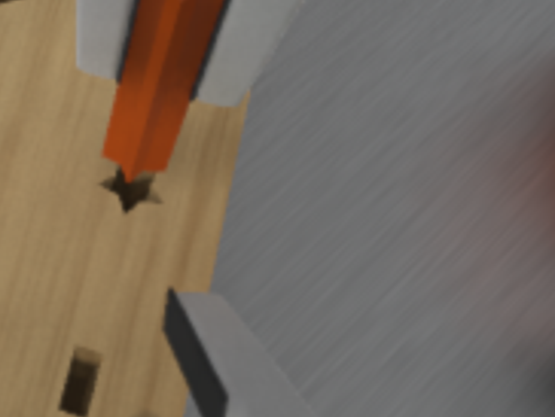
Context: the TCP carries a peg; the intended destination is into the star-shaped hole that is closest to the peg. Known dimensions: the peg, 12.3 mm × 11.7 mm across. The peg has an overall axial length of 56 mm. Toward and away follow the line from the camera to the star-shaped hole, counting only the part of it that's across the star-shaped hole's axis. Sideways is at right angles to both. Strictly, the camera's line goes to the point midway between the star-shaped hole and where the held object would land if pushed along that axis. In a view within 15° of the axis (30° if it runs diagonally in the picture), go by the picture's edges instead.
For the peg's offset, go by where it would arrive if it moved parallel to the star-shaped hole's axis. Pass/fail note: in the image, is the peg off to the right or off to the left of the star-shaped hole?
Off to the left
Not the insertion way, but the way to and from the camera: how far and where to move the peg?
3 mm closer to the camera
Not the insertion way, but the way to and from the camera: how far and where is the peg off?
3 mm too far from the camera
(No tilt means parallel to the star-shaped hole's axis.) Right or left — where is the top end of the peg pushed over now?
It is pushed over to the left.
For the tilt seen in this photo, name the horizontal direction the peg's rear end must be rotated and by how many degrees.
Right, 3°
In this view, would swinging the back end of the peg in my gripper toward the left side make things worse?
Yes
